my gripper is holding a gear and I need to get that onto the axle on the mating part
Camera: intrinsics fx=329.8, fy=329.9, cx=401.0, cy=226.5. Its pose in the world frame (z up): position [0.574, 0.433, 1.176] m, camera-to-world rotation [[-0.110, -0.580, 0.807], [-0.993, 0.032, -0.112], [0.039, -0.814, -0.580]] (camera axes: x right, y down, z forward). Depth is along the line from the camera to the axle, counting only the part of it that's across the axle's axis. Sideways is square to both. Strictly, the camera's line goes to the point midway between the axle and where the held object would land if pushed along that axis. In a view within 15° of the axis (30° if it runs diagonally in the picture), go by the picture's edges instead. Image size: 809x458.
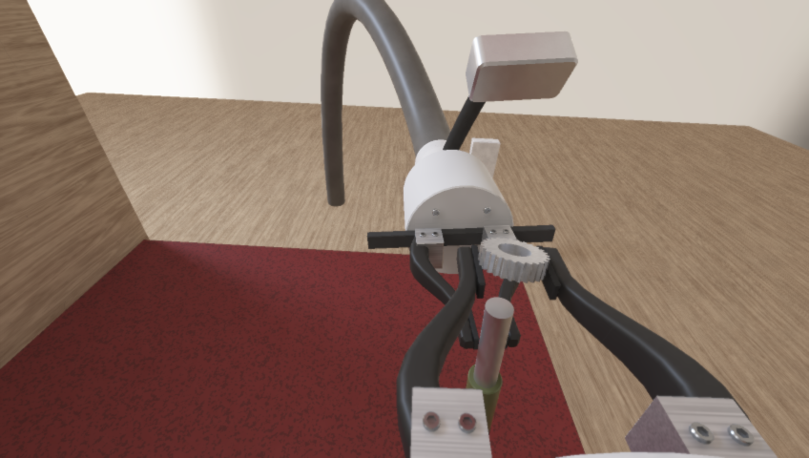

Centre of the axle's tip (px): (499, 307)
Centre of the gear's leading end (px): (510, 267)
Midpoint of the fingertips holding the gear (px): (505, 252)
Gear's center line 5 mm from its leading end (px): (513, 255)
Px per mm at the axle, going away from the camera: 1.8
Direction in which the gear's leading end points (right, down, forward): [-0.11, 0.94, 0.32]
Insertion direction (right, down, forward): [0.03, 0.82, 0.58]
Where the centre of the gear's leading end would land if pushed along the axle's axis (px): (503, 301)
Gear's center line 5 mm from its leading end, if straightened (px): (512, 257)
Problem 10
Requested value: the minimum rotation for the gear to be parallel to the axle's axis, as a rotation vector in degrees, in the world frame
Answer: [-10, -15, 1]
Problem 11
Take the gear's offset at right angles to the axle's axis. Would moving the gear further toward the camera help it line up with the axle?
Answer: Yes
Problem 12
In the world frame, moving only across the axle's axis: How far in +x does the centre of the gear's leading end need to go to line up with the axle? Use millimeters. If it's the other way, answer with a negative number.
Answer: -3.0
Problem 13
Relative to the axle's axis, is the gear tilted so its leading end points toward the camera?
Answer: Yes
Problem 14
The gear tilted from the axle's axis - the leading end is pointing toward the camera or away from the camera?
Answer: Toward
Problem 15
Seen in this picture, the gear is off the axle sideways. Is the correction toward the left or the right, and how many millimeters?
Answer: Toward the left, 0.9 mm
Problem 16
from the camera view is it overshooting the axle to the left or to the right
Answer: to the right
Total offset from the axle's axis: 4.1 mm
